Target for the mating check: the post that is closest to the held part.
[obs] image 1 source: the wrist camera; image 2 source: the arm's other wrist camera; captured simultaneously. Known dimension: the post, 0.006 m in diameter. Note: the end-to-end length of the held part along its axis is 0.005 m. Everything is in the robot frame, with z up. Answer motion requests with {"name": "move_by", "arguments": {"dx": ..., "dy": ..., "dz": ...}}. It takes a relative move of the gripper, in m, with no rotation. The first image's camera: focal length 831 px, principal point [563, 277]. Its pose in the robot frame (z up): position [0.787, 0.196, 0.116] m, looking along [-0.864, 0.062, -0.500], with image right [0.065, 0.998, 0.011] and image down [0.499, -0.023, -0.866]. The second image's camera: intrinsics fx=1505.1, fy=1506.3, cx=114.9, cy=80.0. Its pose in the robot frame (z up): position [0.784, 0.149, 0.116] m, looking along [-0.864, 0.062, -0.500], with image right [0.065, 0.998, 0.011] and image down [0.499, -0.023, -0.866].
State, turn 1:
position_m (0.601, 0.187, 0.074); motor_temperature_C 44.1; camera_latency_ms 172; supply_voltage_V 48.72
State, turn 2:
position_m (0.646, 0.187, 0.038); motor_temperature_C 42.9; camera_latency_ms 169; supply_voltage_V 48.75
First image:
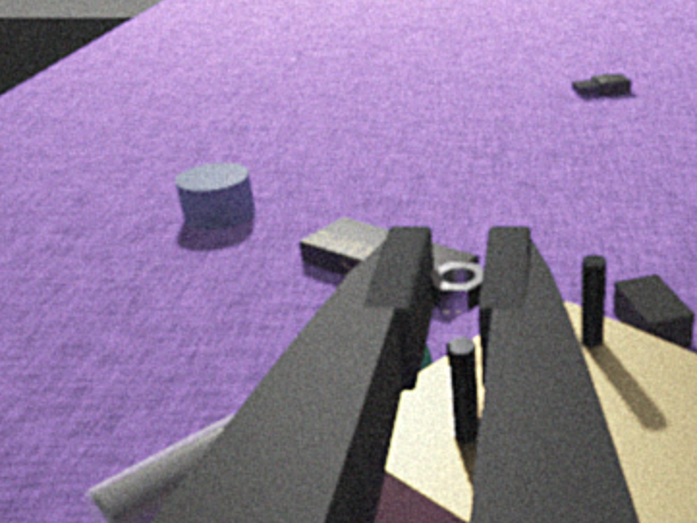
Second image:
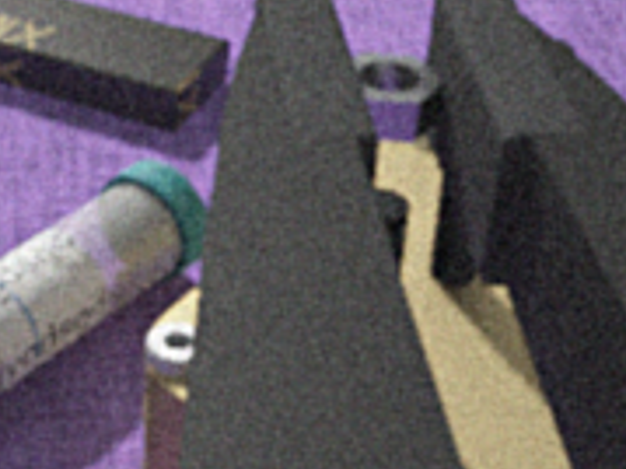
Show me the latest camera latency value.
169 ms
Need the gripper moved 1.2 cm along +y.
{"name": "move_by", "arguments": {"dx": 0.000, "dy": 0.012, "dz": 0.000}}
